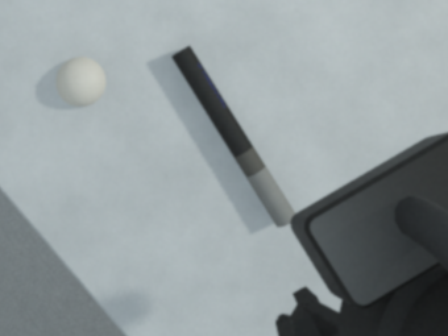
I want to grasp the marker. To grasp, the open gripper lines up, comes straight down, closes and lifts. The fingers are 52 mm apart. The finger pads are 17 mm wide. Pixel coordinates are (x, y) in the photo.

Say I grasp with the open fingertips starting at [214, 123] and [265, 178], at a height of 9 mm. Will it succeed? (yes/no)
no
